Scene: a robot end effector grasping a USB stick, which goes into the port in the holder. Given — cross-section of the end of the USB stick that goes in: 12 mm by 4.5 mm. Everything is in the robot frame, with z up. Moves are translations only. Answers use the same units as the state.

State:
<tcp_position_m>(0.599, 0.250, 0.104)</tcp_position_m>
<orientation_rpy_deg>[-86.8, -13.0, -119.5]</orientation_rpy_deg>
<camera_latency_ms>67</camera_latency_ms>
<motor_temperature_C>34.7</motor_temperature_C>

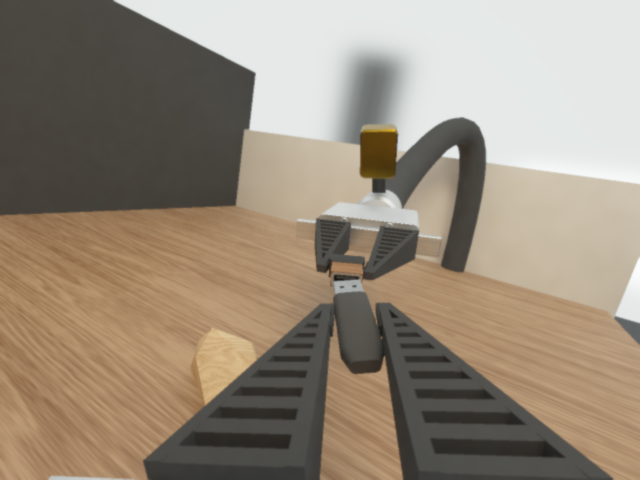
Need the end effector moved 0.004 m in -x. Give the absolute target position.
(0.595, 0.250, 0.104)
